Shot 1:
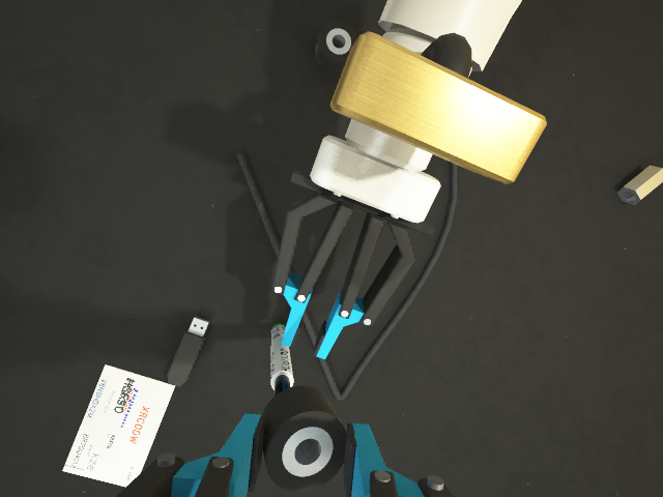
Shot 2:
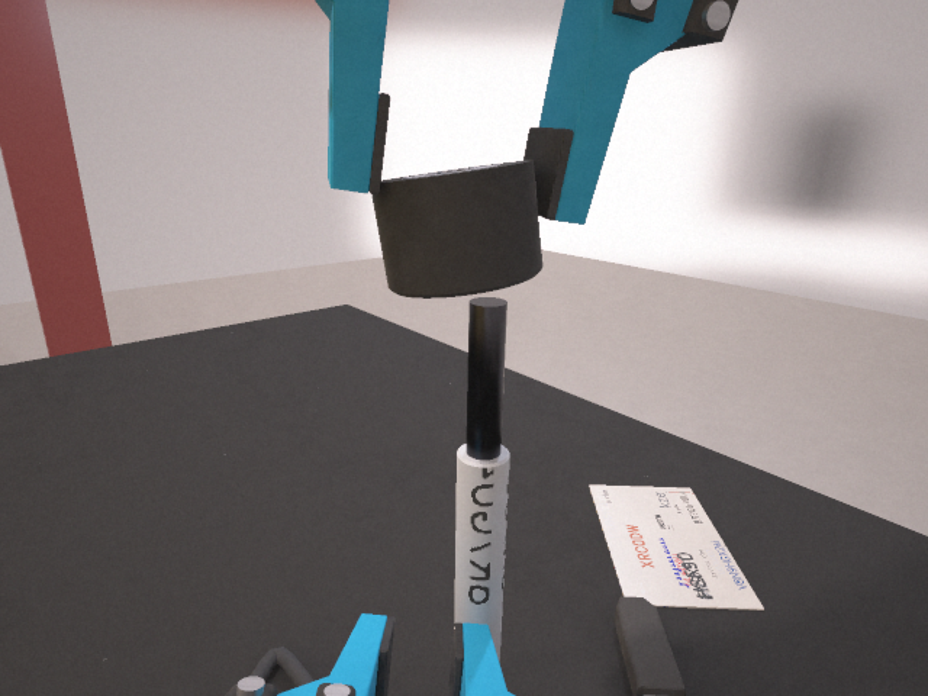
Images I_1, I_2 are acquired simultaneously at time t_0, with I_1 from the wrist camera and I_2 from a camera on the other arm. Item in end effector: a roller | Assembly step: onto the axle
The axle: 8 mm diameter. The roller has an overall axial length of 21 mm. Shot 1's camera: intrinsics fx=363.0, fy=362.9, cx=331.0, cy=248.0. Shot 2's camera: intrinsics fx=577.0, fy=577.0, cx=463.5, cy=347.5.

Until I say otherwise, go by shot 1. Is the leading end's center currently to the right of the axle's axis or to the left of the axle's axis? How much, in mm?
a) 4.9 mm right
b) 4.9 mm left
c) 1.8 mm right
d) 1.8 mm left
a
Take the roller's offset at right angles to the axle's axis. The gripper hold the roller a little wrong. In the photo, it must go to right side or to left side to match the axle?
Left side
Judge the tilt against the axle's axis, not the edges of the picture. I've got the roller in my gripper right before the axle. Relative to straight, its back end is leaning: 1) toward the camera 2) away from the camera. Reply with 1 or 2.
2
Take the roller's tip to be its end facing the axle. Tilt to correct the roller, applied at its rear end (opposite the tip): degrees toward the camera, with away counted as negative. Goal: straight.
4°
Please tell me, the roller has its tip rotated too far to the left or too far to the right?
Too far to the left.
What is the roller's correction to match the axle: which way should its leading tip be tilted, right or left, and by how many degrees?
Right, 8 degrees
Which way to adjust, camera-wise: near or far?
Near.
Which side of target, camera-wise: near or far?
Far.
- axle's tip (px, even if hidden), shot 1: (284, 414)
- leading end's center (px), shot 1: (296, 420)
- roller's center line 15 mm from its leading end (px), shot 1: (304, 441)
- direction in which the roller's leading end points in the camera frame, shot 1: [-0.29, -0.10, 0.95]
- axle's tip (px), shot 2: (488, 301)
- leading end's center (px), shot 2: (465, 278)
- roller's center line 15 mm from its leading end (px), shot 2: (455, 203)
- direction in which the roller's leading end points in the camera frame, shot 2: [0.13, 0.94, 0.32]
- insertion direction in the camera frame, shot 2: [-0.02, 0.94, 0.33]
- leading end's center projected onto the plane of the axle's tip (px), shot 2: (465, 303)
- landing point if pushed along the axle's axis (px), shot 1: (295, 414)
